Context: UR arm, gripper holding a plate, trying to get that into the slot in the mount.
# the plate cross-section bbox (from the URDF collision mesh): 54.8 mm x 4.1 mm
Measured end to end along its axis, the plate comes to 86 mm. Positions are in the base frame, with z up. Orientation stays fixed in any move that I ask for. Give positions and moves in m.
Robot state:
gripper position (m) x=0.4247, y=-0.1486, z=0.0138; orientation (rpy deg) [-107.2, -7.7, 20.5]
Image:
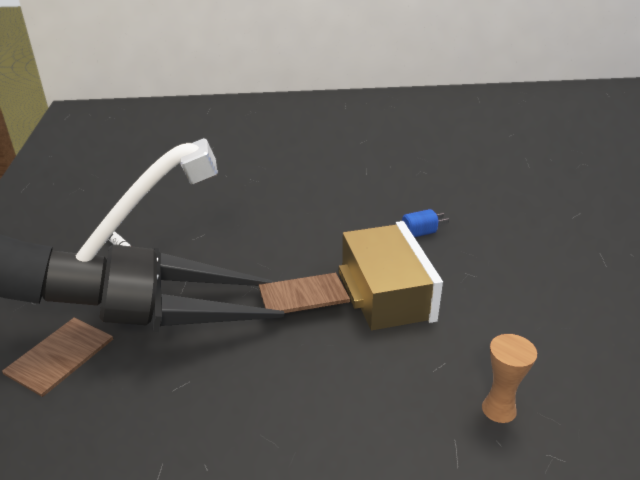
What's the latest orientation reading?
[-107.2, -7.7, 20.5]
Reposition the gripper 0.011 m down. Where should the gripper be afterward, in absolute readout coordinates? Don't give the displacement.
x=0.4247, y=-0.1486, z=0.0028
